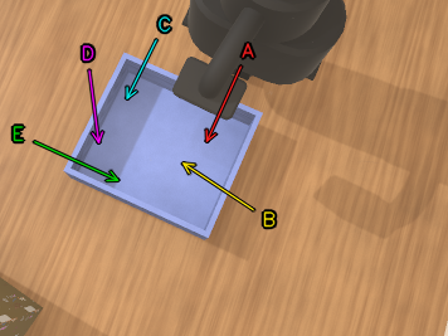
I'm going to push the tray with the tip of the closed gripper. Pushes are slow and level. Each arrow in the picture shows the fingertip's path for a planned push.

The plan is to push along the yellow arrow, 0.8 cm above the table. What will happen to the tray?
It slides along with almost no turn.
